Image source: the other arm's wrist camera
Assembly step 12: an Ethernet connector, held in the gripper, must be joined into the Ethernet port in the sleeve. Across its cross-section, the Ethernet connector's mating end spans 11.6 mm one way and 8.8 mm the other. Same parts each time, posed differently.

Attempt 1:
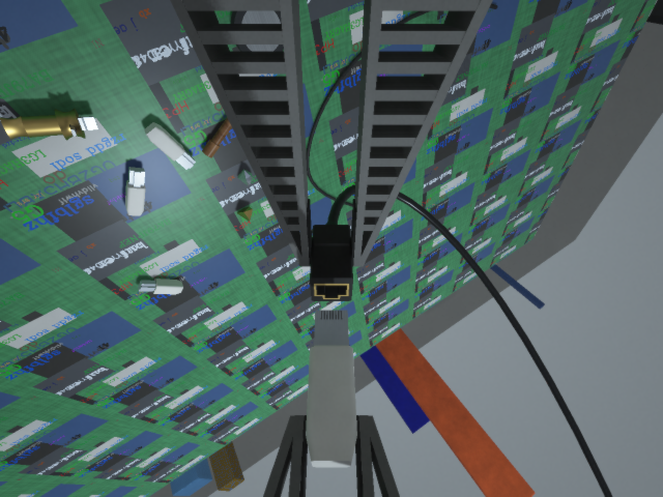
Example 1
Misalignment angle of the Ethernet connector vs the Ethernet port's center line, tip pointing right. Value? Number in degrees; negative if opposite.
0

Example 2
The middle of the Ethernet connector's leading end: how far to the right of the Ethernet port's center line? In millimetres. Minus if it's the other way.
0.0

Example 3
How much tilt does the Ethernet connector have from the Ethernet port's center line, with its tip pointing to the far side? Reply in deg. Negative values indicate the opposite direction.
0

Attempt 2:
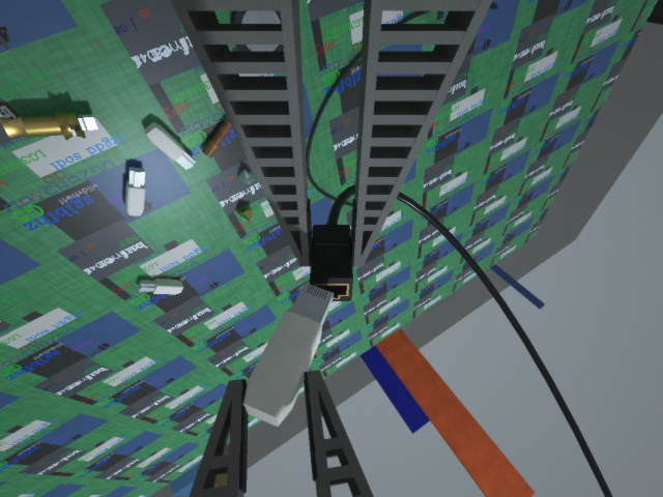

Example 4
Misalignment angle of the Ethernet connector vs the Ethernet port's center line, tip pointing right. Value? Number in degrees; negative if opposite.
20

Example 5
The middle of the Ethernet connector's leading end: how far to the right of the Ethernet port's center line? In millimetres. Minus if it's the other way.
-4.9

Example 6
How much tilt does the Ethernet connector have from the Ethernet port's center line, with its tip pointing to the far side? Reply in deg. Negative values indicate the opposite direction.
1

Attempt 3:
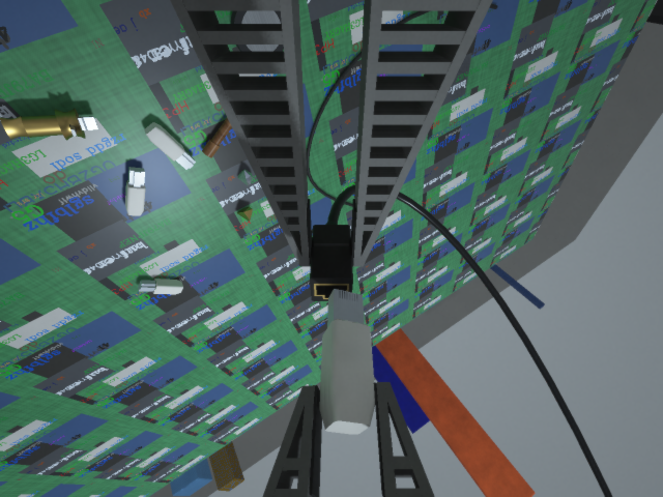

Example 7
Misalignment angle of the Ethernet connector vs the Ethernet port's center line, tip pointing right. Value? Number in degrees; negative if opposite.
1

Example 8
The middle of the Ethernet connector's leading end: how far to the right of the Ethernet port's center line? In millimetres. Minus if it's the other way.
5.3

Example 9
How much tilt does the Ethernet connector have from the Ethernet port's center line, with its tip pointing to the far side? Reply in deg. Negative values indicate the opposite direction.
2

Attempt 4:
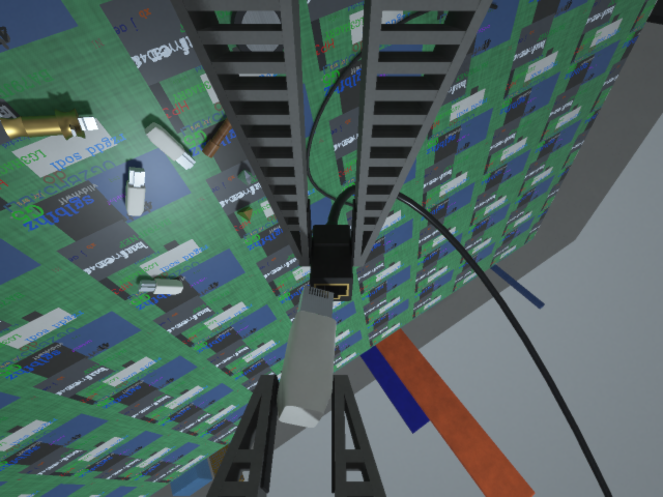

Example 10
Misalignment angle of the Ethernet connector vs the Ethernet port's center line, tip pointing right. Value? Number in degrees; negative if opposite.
4

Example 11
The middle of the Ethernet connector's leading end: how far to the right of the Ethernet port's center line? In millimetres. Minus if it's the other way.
-5.6

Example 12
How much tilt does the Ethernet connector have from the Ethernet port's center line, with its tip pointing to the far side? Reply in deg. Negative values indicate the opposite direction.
9

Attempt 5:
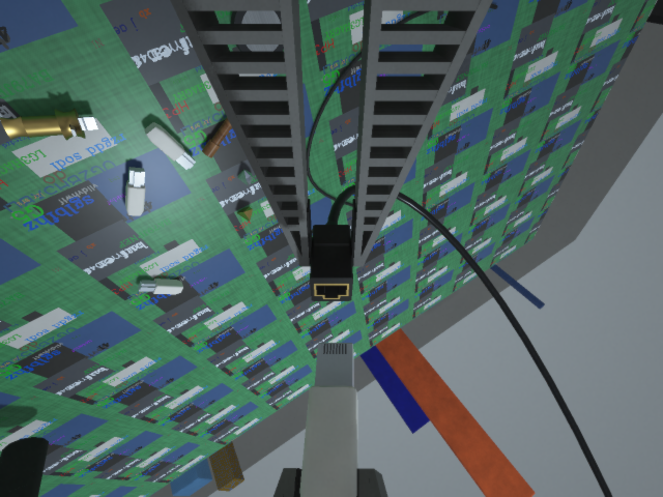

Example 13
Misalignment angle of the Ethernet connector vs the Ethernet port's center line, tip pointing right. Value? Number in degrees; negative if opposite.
3

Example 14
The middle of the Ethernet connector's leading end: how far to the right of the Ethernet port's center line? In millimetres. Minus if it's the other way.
1.6

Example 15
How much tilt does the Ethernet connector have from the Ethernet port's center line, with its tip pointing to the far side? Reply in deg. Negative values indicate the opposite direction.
0

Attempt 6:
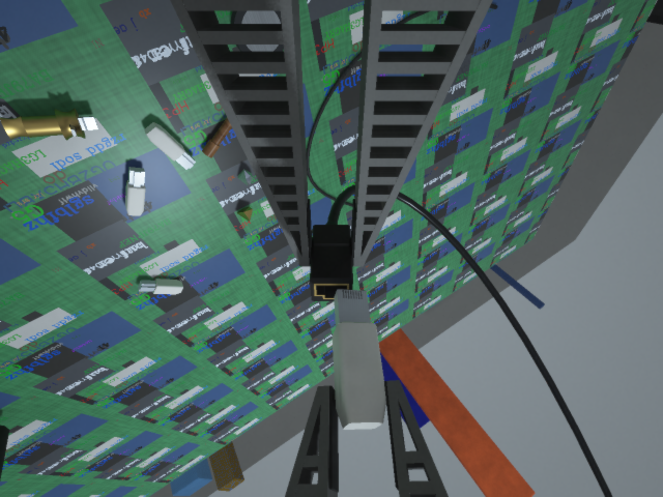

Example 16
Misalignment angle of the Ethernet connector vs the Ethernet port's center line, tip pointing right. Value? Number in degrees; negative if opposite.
-3

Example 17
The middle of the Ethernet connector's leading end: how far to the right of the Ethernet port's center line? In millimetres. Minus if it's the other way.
7.2

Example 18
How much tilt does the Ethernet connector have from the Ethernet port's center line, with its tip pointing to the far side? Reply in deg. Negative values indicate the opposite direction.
-4

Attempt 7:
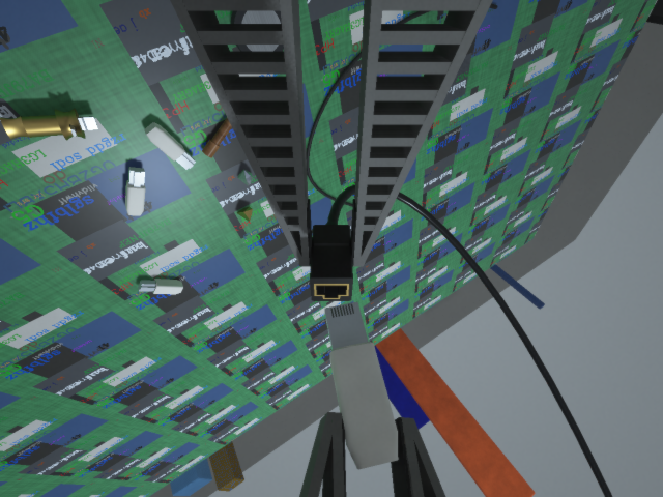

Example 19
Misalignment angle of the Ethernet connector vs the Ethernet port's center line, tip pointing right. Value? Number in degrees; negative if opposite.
-11

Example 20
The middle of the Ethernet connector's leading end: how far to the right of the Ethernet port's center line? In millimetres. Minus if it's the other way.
3.4

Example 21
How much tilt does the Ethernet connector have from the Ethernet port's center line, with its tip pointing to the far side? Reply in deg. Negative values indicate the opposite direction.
-8

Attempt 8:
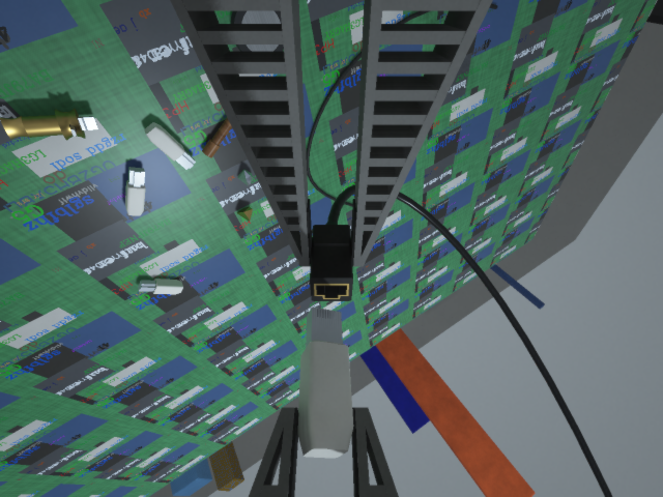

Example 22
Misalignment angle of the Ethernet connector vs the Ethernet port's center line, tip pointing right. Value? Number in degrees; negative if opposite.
-1

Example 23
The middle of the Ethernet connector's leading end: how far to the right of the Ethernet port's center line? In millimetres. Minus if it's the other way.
-2.9

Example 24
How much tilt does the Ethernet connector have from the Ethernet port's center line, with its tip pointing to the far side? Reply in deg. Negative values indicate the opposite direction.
1
